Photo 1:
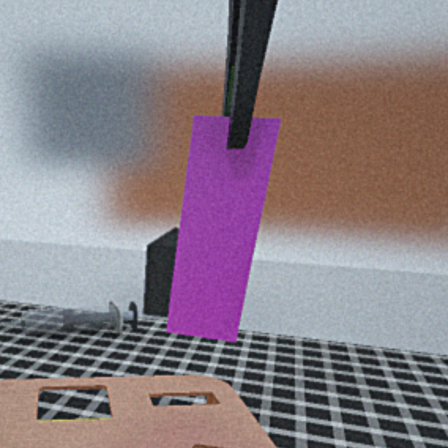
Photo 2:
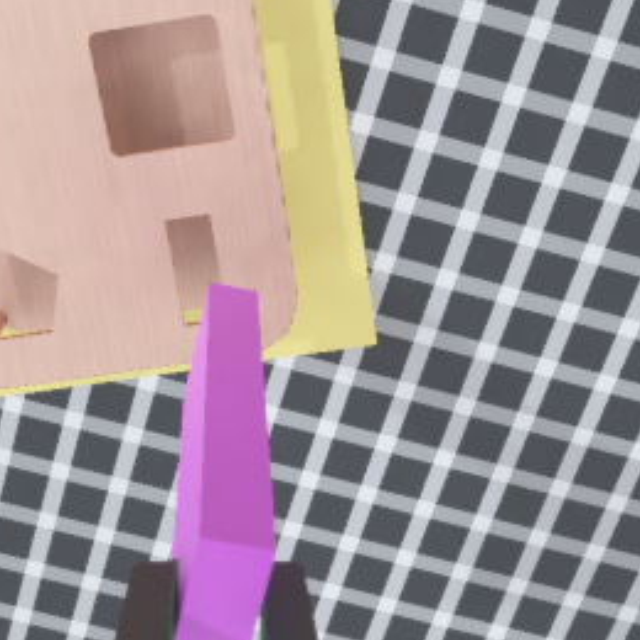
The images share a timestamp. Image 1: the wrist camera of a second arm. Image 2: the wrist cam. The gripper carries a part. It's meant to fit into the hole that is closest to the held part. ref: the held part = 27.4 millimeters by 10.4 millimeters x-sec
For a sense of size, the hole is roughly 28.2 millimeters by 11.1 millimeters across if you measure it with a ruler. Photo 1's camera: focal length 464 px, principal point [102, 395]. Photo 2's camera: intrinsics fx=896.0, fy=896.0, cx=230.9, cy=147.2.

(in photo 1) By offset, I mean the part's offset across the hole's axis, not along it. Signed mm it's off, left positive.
-4 mm

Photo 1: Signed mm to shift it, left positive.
4 mm

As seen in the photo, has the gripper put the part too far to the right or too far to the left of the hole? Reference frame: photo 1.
It has put it too far to the right.

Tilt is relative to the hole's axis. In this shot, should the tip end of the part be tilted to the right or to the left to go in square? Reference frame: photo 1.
It should be tilted to the right.

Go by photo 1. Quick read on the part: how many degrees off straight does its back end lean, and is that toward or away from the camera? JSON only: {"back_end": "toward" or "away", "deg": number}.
{"back_end": "away", "deg": 2}

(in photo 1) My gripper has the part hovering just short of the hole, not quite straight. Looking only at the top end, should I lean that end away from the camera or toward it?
Toward the camera.

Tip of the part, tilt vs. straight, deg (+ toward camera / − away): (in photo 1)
2°

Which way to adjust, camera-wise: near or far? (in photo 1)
Near.
